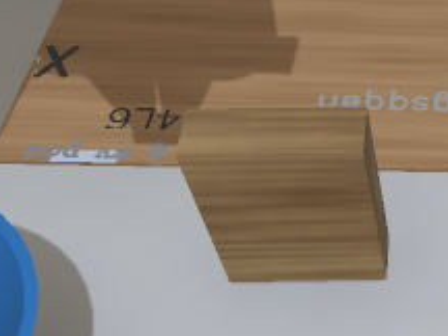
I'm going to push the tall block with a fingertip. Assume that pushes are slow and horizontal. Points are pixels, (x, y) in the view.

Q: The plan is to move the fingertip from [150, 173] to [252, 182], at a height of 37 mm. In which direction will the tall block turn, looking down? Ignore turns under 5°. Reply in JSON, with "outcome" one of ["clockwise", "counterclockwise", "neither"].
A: {"outcome": "neither"}
